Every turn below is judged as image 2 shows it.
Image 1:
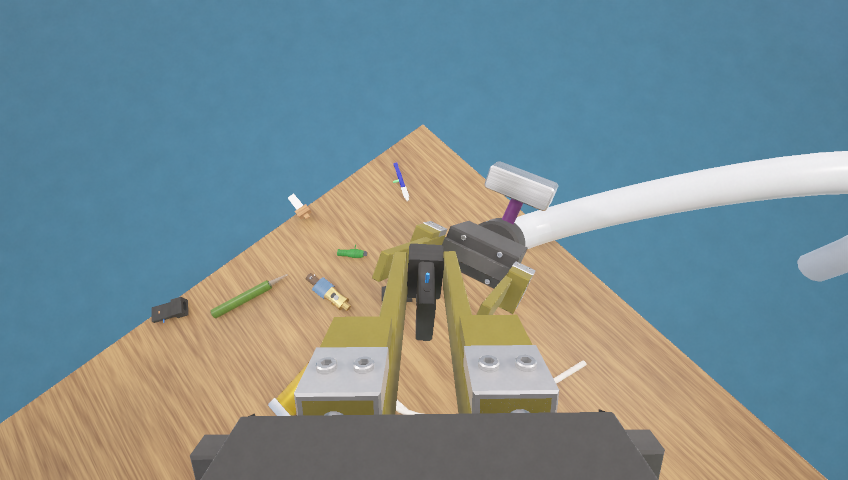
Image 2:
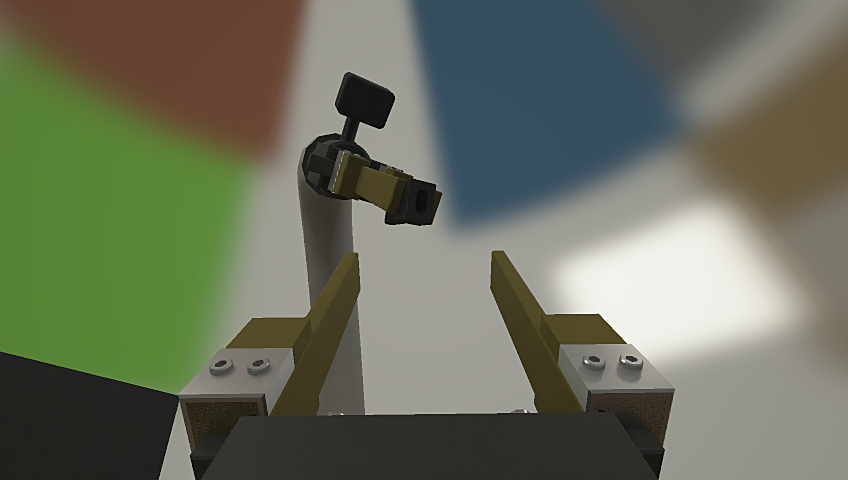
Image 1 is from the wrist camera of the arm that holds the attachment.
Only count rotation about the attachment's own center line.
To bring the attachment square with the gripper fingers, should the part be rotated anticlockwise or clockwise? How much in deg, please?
5° clockwise
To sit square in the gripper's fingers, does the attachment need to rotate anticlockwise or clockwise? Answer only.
Clockwise
